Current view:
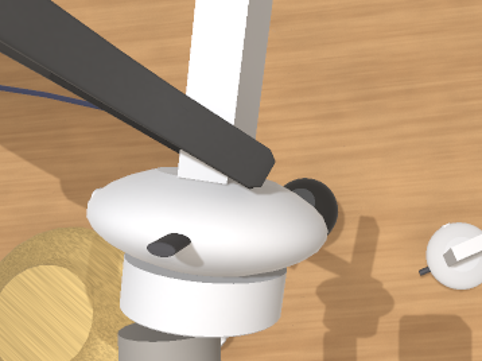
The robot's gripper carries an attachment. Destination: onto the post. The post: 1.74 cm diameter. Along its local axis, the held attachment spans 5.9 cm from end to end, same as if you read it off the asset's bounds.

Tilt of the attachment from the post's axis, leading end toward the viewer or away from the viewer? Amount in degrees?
8° away
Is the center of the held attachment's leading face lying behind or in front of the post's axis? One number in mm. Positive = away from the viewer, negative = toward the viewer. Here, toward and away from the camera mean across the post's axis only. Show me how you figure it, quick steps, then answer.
Leading end at (203, 307), post at (170, 327)
Gap along the axis ≈ 3.1 mm
Pushed straight on, it lands at (203, 323)
Its miss has a component of 1.9 px away from the viewer
Scale that way ≈ 1.35 px/mm
Offset = 1.9 / 1.35 = 1.4 mm
Answer: 1.4
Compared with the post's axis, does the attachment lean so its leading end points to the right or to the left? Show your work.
Leading end at (203, 307)
50 mm back along its center line: (235, 27)
If it were straight, that would be at (198, 31)
The difference has a component of 34.5 px to the right
At about 5.85 px/mm, that's 34.5 / 5.85 = 5.9 mm
Its rear end leans asin(5.9 / 50) = 7° that way, so its leading end points to the left
Answer: left
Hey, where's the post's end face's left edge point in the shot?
(118, 331)
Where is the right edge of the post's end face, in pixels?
(220, 324)
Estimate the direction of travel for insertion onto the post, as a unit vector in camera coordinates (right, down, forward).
[0.01, 1.00, 0.04]
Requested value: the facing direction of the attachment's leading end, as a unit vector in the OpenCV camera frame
[-0.15, 0.98, 0.14]
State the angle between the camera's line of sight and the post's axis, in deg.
76
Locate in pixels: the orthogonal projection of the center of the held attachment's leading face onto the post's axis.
(170, 310)
